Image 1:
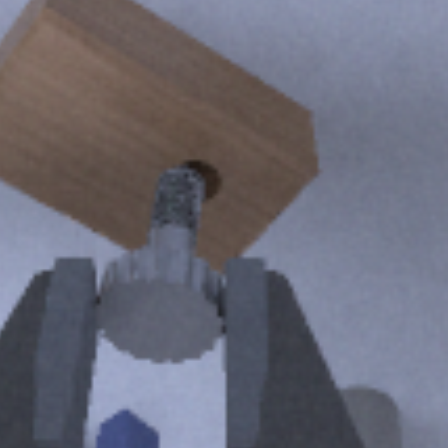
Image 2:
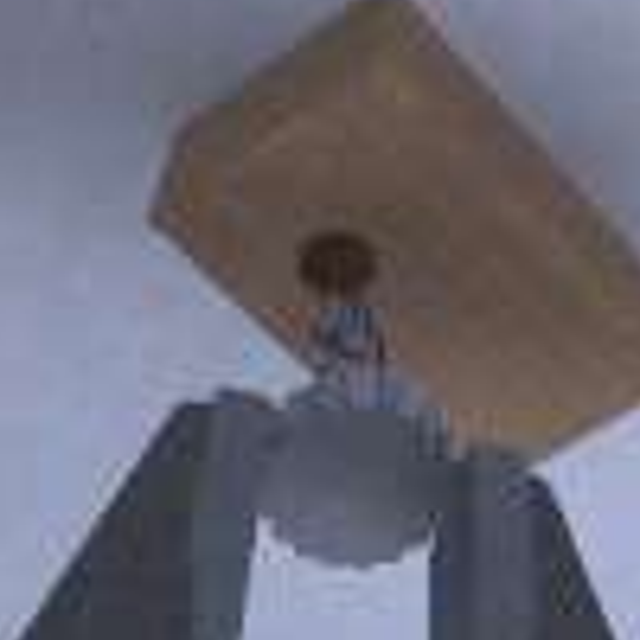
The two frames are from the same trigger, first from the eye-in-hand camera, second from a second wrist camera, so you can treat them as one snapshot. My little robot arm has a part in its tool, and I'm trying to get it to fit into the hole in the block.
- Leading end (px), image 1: [181, 183]
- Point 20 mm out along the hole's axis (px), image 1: [192, 262]
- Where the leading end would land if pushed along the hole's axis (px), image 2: [347, 294]
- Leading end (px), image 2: [345, 322]
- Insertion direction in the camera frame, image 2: [0.00, -0.45, 0.89]
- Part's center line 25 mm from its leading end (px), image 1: [161, 304]
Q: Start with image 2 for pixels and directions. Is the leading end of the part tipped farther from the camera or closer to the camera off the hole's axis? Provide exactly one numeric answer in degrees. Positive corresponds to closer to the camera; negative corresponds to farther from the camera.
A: -6
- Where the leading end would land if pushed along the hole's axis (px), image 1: [182, 164]
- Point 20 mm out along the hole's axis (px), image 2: [323, 384]
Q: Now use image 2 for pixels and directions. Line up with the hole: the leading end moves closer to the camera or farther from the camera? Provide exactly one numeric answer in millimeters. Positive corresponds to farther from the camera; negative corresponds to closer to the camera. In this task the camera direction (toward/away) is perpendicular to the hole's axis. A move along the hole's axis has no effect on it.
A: -4.0
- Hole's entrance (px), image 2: [336, 264]
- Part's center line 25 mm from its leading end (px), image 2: [357, 467]
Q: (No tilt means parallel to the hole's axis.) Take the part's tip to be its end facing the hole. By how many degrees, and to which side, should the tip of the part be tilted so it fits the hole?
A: 6° to the right
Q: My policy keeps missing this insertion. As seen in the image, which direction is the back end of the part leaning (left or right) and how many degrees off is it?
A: Right, 6 degrees
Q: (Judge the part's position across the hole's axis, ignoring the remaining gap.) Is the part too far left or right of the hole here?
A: right
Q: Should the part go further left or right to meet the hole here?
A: left
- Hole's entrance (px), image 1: [195, 182]
